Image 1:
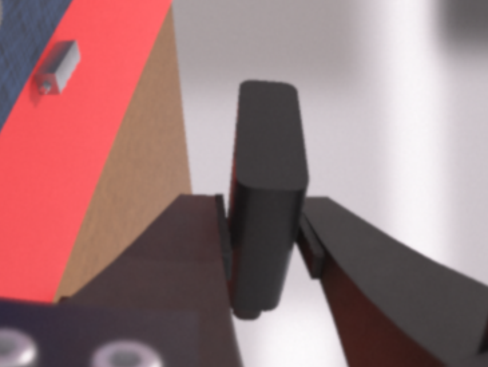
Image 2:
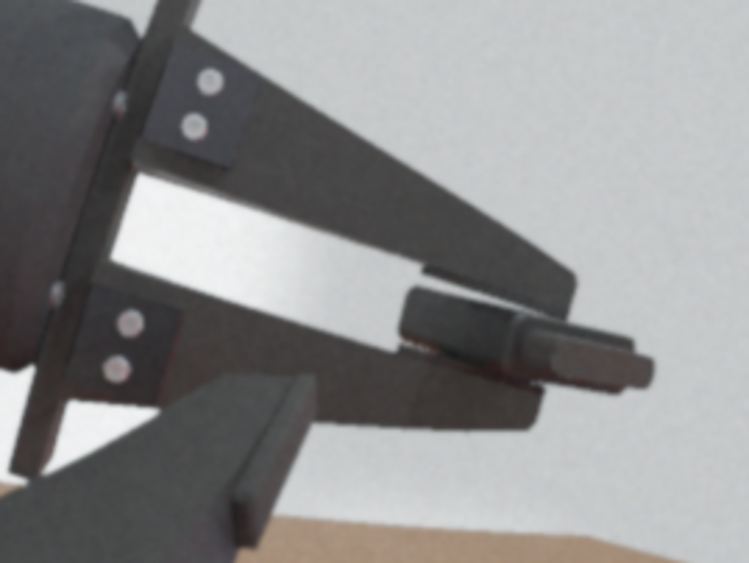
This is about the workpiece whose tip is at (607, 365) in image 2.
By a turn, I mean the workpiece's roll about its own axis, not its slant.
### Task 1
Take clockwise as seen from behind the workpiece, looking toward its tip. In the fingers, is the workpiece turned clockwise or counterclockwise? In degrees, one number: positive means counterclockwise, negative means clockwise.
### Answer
-4

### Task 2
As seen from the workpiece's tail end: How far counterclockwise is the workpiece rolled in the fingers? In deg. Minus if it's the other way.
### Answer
-4
